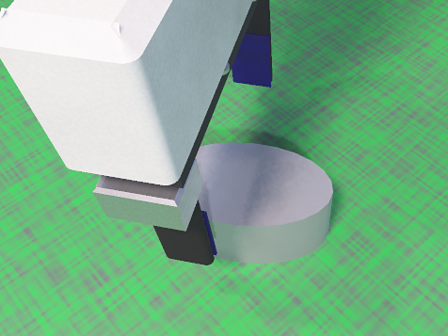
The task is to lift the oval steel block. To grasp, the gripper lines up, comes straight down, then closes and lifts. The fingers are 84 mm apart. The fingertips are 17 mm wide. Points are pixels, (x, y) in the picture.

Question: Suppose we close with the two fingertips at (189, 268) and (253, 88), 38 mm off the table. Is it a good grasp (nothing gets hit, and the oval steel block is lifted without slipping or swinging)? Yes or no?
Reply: No
